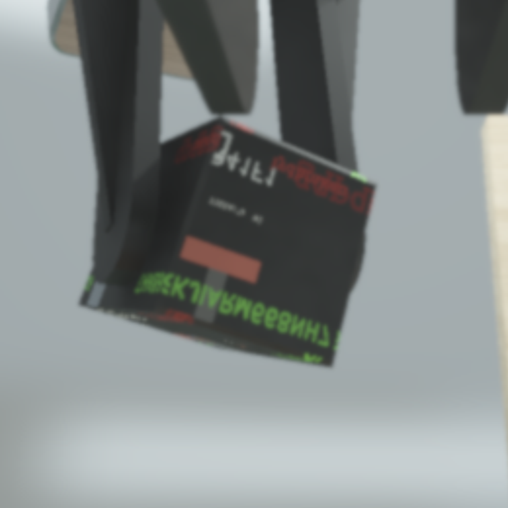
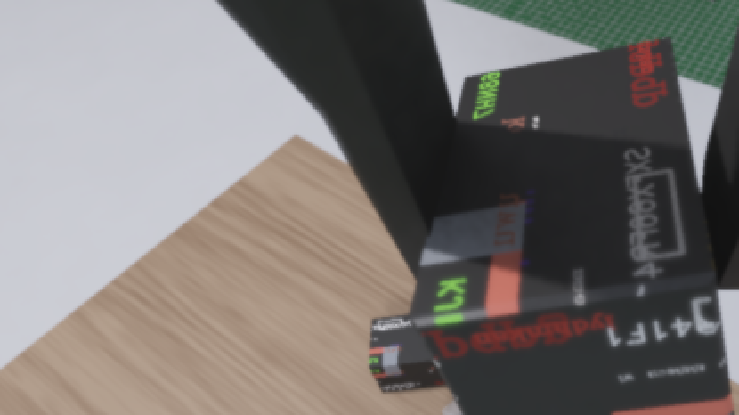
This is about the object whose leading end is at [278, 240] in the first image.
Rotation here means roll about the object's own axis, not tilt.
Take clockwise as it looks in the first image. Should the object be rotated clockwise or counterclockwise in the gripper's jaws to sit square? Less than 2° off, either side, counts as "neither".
Counterclockwise

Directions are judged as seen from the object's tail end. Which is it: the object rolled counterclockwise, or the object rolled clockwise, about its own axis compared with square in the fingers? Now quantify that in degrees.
12° counterclockwise

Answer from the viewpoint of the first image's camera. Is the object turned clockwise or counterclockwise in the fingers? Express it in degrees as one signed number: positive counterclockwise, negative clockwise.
-12
